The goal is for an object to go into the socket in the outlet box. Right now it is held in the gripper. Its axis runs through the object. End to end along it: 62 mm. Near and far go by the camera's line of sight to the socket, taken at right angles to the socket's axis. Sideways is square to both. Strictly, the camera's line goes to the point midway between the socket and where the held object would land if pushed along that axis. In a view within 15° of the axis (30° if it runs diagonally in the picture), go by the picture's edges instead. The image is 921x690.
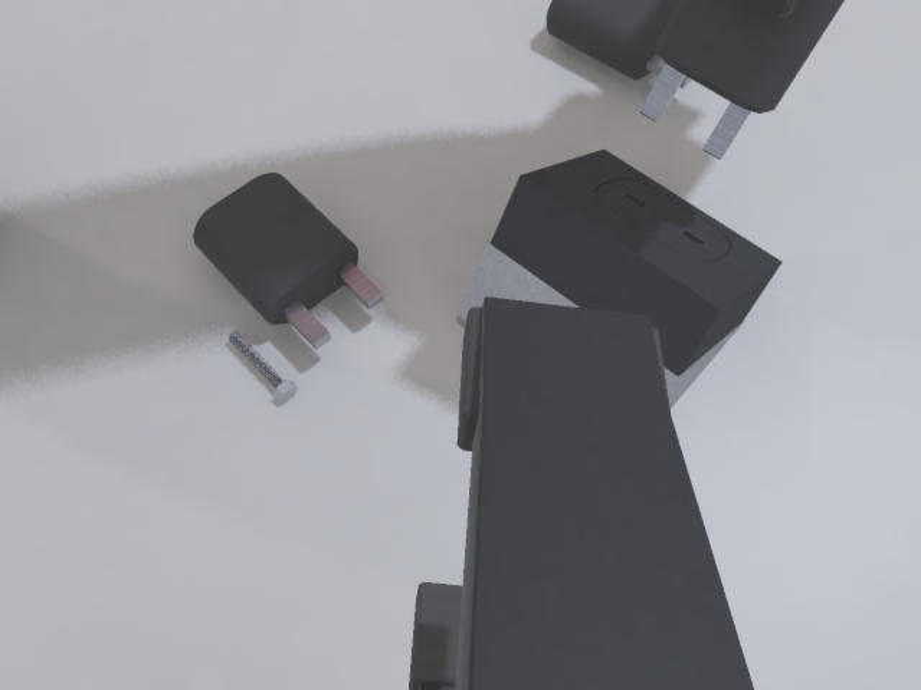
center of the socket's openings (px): (664, 217)
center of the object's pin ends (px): (680, 135)
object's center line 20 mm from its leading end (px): (715, 75)
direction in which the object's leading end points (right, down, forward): [-0.38, 0.75, 0.55]
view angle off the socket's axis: 69°
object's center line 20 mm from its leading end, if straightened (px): (713, 73)
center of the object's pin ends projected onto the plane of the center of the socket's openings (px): (643, 203)
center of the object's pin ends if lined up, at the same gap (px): (702, 149)

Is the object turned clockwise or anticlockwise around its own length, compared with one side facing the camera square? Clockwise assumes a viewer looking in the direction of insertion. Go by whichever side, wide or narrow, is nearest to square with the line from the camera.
clockwise

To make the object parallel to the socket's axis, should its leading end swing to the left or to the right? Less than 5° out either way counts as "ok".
ok

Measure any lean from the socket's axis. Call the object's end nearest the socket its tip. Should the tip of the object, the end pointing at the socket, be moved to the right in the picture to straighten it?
Yes

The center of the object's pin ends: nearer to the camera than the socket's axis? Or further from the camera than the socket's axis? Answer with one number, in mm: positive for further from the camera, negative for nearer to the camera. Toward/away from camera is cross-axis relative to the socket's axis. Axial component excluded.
2.6

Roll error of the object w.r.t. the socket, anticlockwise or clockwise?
anticlockwise

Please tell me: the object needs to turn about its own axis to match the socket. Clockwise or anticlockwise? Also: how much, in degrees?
9° clockwise
